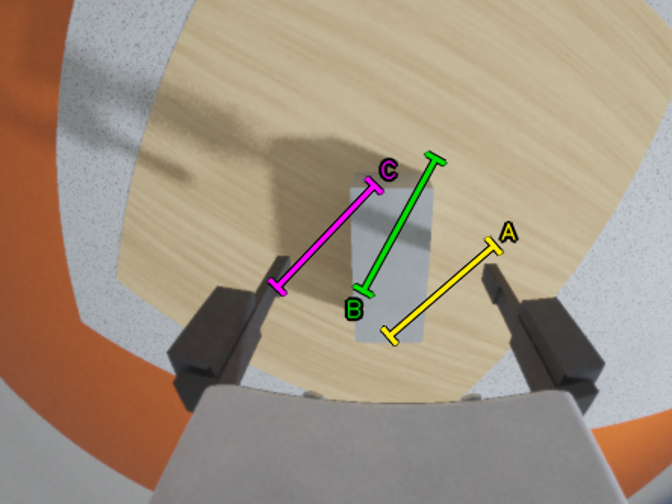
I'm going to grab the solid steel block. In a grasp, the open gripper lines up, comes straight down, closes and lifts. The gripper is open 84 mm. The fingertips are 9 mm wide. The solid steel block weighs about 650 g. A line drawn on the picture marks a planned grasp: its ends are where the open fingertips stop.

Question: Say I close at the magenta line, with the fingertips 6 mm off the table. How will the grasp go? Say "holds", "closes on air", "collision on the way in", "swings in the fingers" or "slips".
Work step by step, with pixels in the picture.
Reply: Open fingertips: (277, 287) and (374, 185)
Way in: a finger hits the solid steel block at (367, 190).
Answer: collision on the way in
